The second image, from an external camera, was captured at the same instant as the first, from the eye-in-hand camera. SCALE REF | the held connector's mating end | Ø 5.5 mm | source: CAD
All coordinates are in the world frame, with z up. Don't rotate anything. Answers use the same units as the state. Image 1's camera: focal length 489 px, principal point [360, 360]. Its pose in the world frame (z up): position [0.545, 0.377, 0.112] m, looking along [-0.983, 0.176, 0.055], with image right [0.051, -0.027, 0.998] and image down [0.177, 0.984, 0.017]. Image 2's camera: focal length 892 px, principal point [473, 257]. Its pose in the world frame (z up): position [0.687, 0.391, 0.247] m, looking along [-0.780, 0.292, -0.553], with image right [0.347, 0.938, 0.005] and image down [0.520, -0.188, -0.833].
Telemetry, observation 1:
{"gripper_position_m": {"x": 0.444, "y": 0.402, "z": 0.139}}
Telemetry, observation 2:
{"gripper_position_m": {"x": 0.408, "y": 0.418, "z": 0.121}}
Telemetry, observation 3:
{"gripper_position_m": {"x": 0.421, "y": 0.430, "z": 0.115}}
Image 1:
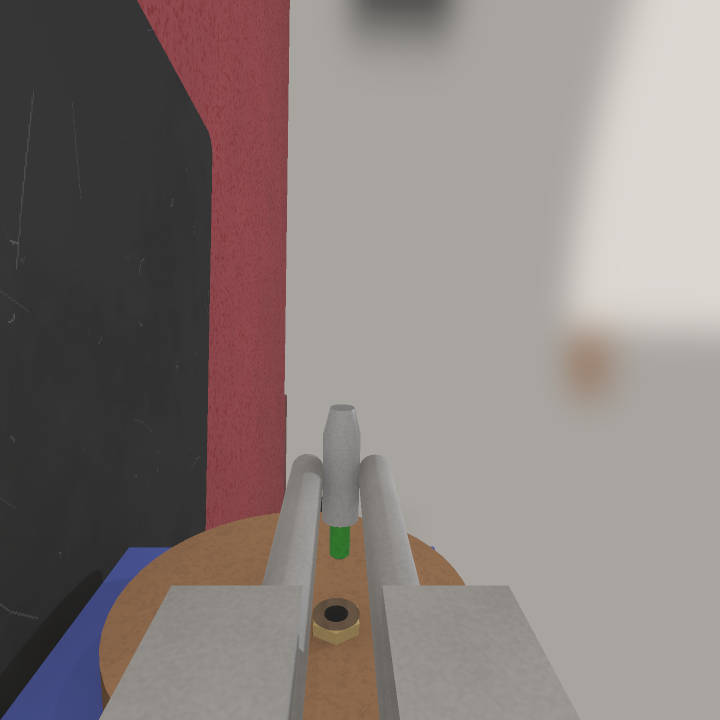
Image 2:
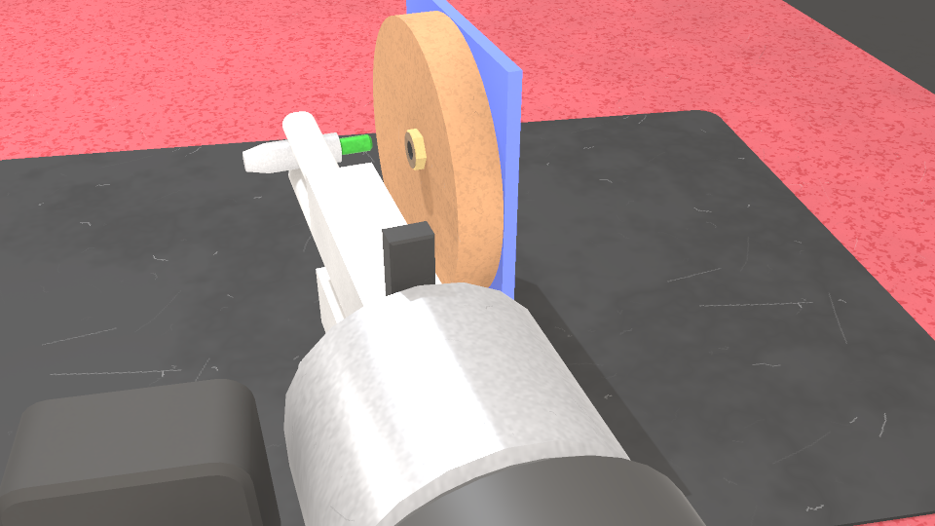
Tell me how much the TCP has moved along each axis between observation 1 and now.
{"x": -0.023, "y": 0.028, "z": -0.024}
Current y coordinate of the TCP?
0.430 m
